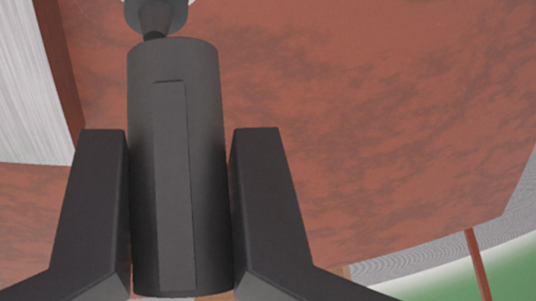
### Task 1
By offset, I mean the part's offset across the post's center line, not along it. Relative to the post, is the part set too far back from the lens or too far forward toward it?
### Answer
Too far back from the lens, 0.8 mm.

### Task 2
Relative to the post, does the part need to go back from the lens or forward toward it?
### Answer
Forward toward the lens, 0.8 mm.

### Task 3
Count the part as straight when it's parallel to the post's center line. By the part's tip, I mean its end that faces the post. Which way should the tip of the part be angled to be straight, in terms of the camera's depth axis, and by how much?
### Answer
Away from the camera, 20.9°

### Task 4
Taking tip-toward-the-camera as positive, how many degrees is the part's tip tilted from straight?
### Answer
20.9 degrees

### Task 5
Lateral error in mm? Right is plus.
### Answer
3.1 mm

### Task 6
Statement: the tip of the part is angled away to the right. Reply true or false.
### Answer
false
